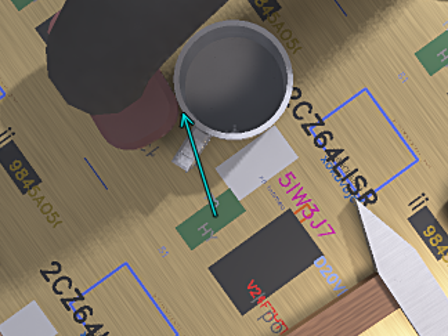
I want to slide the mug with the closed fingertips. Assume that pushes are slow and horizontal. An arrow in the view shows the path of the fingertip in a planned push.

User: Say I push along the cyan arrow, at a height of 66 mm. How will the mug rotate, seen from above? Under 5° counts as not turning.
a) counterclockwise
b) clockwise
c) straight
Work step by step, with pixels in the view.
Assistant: The push goes from (215, 215) to (183, 114).
In the view, it goes mostly up.
The center of mass is at (229, 91).
The push's line passes left of the center of mass.
Pushing up, left of the center of mass, turns it clockwise.
Answer: b
